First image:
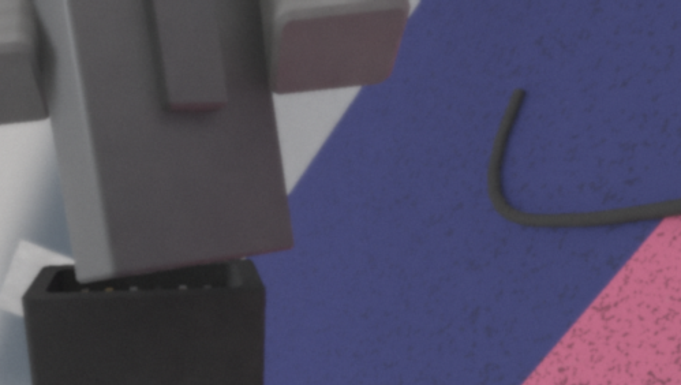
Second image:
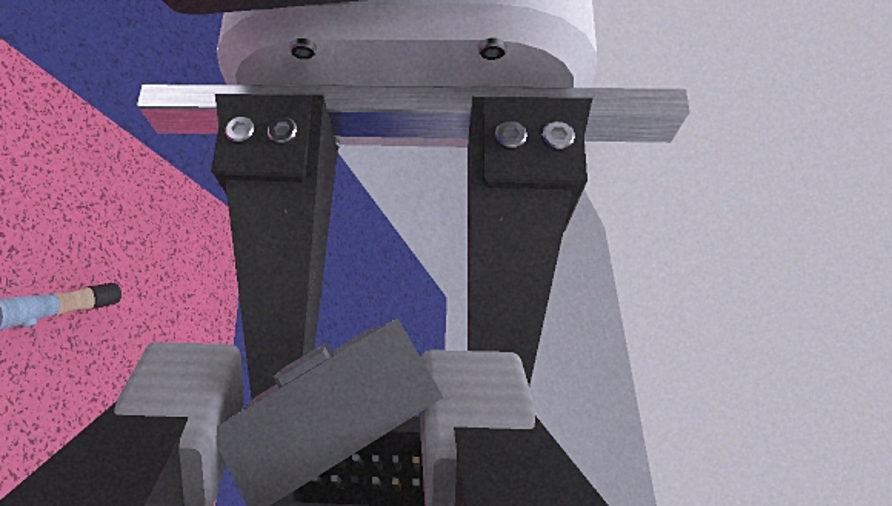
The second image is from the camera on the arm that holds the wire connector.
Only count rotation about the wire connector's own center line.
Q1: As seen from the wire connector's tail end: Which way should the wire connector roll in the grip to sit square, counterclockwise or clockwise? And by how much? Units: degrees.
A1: clockwise, 31.4°
